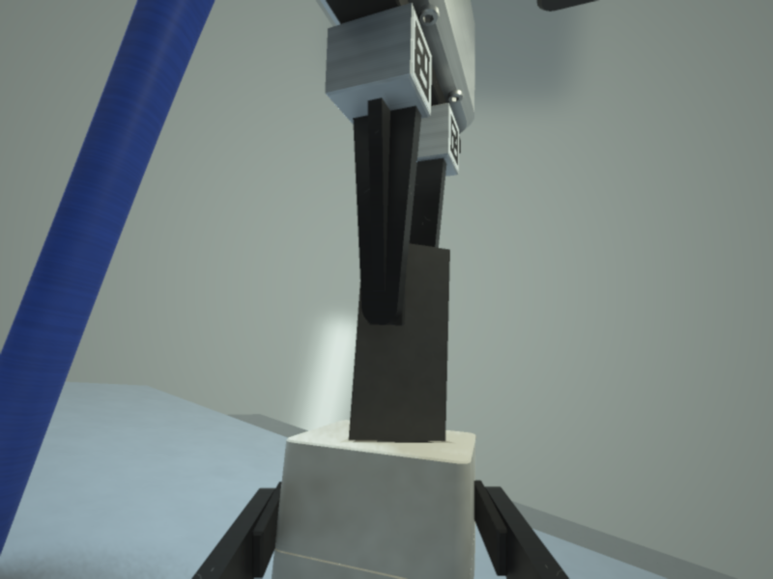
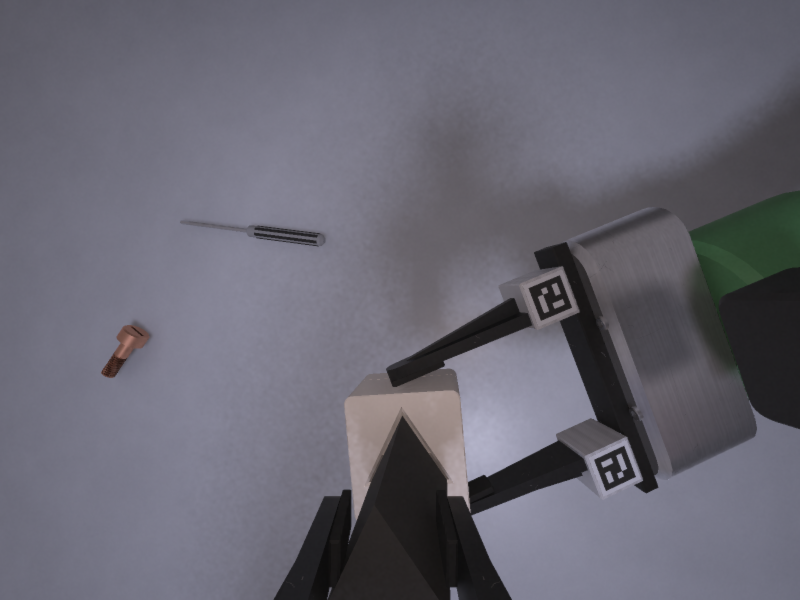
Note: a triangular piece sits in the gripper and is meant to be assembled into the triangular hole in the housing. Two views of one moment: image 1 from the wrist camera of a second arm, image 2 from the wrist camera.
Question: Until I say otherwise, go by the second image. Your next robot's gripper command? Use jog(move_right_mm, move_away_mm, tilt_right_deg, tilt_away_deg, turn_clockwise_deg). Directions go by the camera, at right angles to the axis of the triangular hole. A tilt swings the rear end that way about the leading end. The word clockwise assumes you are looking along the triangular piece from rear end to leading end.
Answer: jog(-0.1, -0.1, 0, 0, 0)
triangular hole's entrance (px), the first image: (391, 435)
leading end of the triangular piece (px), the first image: (390, 435)
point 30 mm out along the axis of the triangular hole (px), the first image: (397, 322)
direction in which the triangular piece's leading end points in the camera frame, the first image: [-0.06, 0.98, -0.20]
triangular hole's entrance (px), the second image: (406, 459)
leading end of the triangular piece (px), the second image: (406, 459)
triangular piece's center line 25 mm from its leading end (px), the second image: (397, 503)
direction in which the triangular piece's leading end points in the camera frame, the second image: [0.11, -0.03, 0.99]
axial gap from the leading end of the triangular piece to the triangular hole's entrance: 0.2 mm
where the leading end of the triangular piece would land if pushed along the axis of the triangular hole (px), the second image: (406, 459)
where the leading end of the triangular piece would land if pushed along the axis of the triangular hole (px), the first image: (390, 435)
